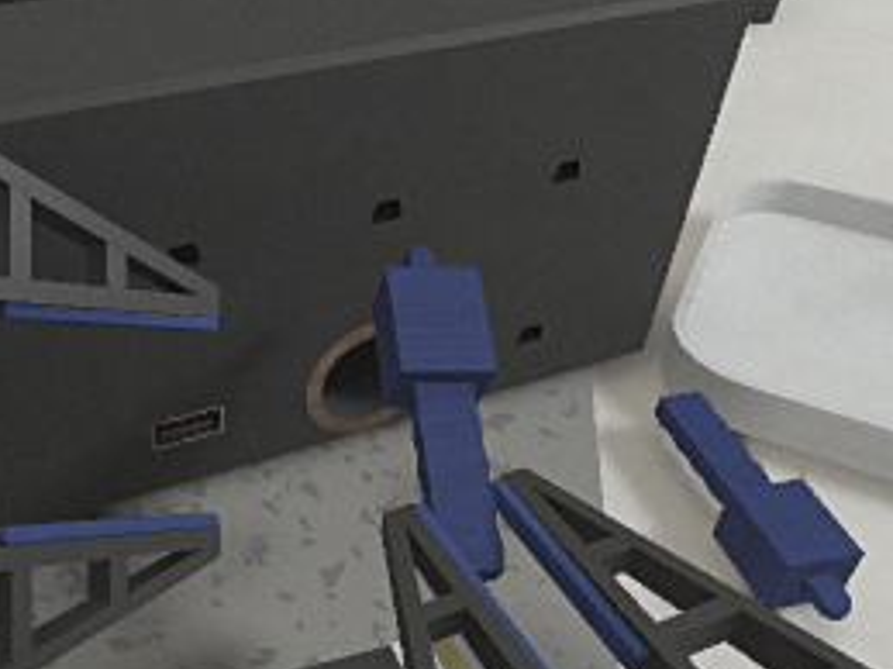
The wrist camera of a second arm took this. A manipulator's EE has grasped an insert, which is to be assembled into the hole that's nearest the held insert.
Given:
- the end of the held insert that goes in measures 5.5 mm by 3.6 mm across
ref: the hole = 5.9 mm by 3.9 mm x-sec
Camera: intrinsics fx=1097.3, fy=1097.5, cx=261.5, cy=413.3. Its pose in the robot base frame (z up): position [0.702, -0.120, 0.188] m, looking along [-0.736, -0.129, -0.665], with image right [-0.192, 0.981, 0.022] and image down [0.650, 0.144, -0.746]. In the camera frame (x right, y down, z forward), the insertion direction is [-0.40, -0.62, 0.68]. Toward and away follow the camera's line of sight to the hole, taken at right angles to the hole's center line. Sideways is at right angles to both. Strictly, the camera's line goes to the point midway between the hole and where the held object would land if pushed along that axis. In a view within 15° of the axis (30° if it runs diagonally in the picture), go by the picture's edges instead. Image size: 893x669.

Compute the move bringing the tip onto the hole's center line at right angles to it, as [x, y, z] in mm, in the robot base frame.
[0.0, 0.0, 1.6]
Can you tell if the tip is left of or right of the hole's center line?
left
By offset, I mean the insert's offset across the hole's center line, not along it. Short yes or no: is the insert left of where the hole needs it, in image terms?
Yes
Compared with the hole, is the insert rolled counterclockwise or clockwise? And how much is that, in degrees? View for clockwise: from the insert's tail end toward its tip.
Can't tell exactly from this view: probably between 5.0° clockwise and 27.0° counterclockwise. I'd look again from closer, or from another side.
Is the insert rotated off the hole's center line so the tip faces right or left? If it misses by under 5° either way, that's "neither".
right
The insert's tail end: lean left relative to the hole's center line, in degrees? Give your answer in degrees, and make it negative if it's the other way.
27.5
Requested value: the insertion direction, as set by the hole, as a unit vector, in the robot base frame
[-0.82, -0.57, 0.00]
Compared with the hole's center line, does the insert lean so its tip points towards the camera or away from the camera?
towards
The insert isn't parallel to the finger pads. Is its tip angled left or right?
right
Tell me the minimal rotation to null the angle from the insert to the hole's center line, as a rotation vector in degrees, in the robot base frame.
[12, -17, 18]
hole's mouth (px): [387, 211]
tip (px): [417, 251]
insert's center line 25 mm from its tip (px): [440, 392]
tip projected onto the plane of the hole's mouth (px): [386, 219]
